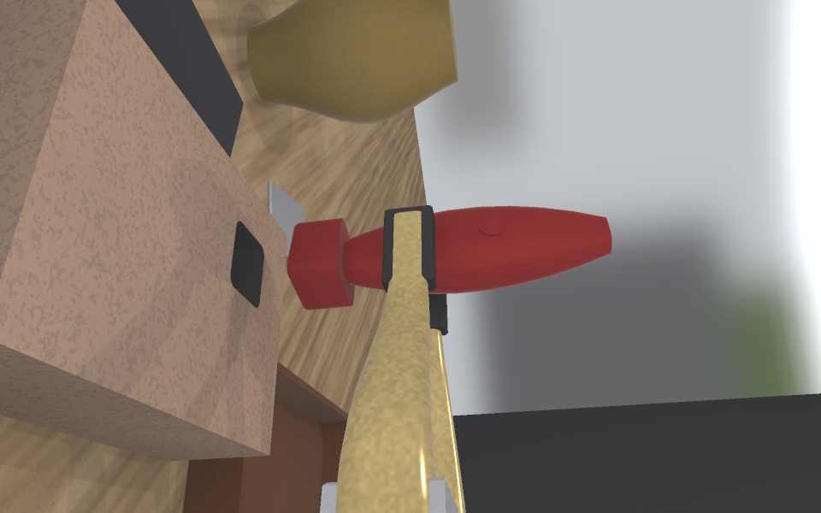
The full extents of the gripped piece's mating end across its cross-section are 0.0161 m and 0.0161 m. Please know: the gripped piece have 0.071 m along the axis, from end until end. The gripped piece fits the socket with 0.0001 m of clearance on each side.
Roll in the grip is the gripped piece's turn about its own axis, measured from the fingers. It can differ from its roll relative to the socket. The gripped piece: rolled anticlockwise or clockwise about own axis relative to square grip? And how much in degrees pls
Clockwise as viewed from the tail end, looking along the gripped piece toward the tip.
clockwise, 8°
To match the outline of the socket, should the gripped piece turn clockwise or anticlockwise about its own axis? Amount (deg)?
anticlockwise, 16°
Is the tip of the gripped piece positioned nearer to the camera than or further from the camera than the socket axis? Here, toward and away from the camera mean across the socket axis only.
further
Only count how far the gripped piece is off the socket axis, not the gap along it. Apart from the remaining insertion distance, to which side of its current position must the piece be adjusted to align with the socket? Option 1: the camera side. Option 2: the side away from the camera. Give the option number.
1
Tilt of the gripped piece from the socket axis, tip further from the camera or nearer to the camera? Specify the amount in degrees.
nearer, 1°
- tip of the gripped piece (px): (300, 267)
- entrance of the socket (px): (248, 265)
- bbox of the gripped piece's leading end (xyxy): [285, 221, 313, 312]
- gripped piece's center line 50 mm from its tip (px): (514, 245)
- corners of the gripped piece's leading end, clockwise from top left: (295, 221), (313, 264), (305, 312), (285, 270)
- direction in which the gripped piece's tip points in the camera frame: [-0.99, 0.10, 0.12]
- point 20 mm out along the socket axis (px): (332, 256)
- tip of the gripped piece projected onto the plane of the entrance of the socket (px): (257, 271)
